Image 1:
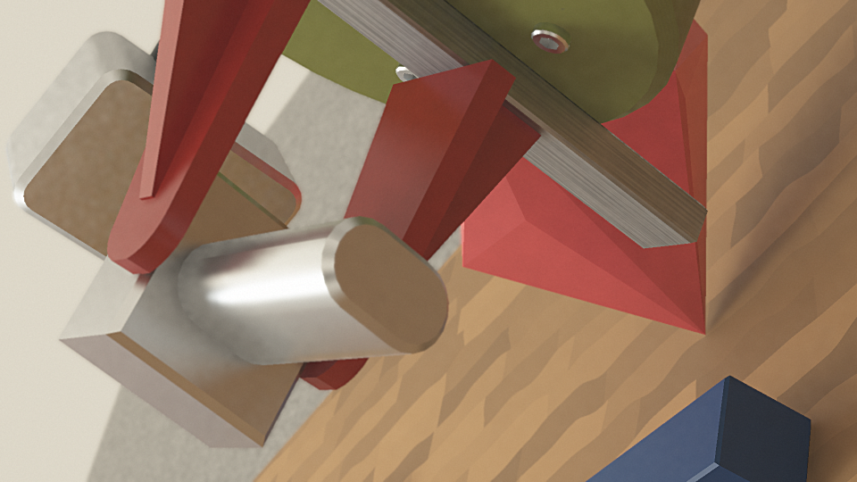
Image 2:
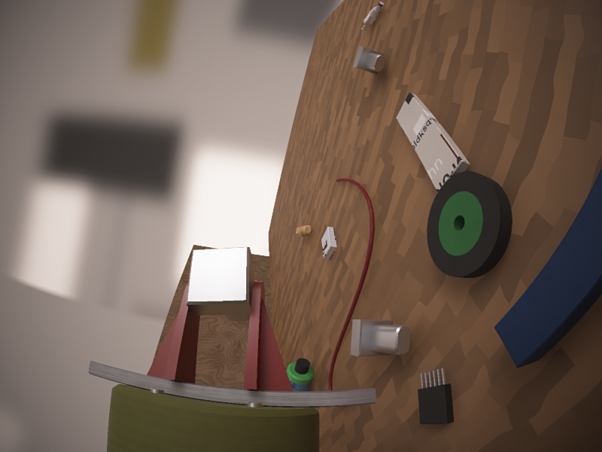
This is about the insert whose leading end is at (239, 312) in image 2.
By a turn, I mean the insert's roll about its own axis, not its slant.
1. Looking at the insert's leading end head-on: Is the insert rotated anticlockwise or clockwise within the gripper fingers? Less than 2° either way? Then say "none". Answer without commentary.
clockwise
